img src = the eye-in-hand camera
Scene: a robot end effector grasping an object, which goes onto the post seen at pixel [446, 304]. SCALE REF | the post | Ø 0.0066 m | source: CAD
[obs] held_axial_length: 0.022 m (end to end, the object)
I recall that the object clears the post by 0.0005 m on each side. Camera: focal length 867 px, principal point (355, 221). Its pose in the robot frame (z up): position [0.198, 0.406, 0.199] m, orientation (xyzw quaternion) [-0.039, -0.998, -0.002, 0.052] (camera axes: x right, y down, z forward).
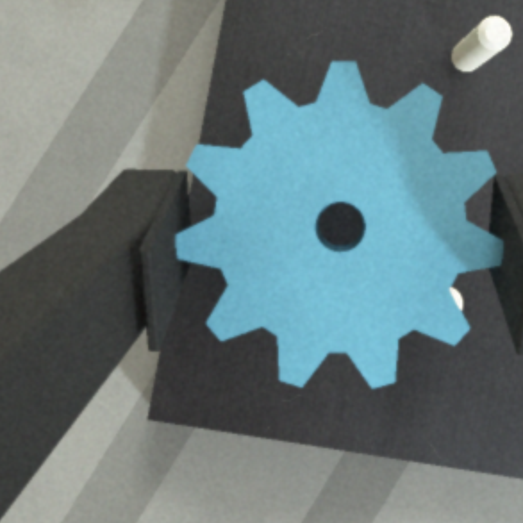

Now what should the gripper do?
Swing the object's back end 5° right, pivoting on its leading end. Move the object 21.3 mm right and 15.3 mm down in the image. Then guide it straight on.
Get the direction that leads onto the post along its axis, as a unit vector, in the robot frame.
[0.00, 0.00, -1.00]
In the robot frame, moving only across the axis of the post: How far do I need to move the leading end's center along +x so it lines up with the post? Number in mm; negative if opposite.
-20.1
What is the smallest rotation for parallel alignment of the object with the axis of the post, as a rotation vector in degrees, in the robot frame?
[1, -5, 0]
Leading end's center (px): (340, 224)
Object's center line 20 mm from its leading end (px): (340, 226)
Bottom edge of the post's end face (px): (446, 315)
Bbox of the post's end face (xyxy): [436, 293, 457, 315]
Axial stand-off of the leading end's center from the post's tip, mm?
Hard to tell from nearly end-on: roughly 0 to 16 mm. A side view would help.
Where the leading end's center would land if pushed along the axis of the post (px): (335, 223)
